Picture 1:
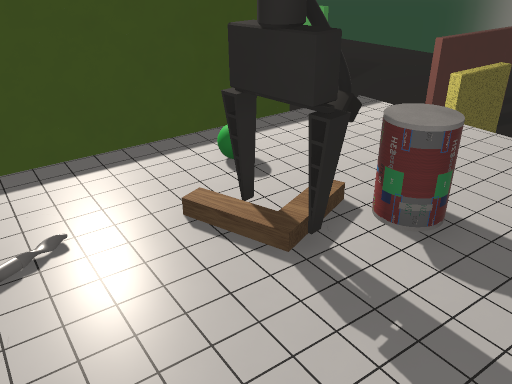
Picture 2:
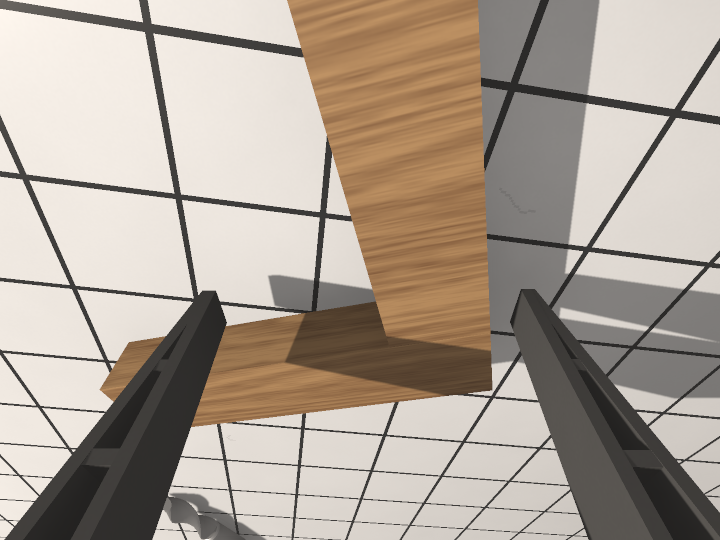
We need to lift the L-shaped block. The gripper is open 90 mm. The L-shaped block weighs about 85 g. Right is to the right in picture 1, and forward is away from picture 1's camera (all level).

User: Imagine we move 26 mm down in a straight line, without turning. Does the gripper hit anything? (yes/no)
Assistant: yes
